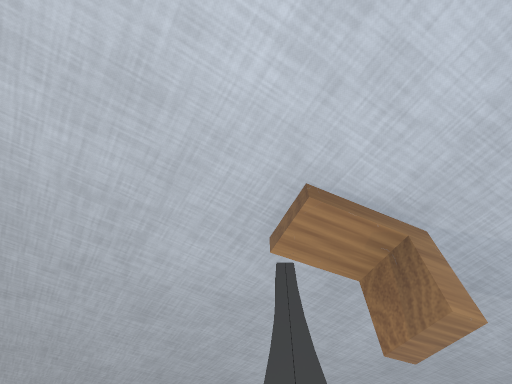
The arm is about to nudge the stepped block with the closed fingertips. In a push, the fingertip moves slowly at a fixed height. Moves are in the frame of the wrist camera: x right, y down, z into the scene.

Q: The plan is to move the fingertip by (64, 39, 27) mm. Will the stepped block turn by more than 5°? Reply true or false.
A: true

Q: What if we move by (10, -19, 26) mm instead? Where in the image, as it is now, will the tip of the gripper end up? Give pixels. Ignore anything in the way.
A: (299, 215)

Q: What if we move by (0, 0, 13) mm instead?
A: (281, 261)

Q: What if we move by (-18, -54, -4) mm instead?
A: (238, 130)

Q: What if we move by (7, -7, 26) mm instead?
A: (292, 241)
